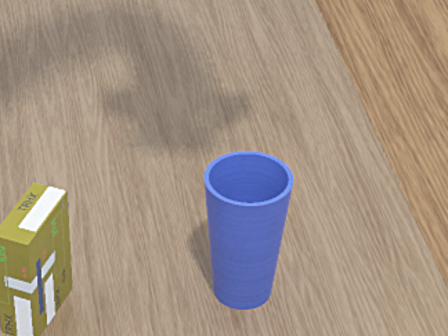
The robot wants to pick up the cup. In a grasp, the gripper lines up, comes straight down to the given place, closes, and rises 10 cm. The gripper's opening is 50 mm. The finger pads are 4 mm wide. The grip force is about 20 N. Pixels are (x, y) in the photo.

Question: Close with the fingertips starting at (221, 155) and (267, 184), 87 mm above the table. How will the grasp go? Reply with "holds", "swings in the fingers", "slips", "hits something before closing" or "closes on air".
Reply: hits something before closing
